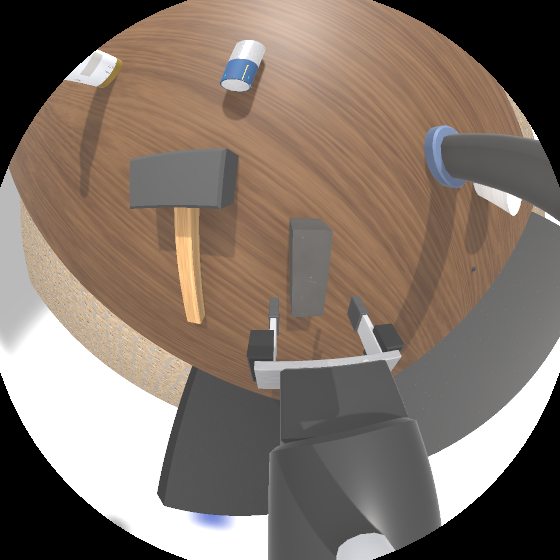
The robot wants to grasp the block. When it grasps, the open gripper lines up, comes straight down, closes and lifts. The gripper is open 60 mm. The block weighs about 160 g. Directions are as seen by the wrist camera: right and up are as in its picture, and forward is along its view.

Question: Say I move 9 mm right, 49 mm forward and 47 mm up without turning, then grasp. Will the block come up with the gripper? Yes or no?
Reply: Yes
